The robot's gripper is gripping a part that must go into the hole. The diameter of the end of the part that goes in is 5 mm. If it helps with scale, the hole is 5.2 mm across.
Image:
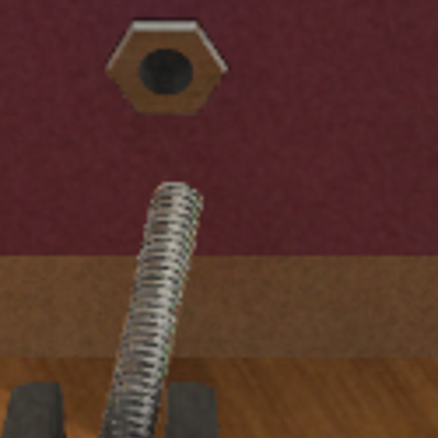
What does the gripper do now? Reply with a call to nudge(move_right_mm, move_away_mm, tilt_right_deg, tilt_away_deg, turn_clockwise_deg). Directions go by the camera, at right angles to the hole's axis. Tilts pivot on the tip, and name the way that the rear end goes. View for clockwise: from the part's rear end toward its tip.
nudge(-1.6, -9.3, 8, -10, 0)

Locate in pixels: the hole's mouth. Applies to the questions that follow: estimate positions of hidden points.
[166, 72]

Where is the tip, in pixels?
[178, 197]

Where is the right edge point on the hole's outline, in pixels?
[193, 73]

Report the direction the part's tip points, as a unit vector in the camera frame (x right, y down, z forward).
[0.15, -0.85, 0.51]

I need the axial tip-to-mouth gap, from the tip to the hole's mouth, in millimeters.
6.9

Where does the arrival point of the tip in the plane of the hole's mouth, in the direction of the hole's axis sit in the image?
[179, 153]
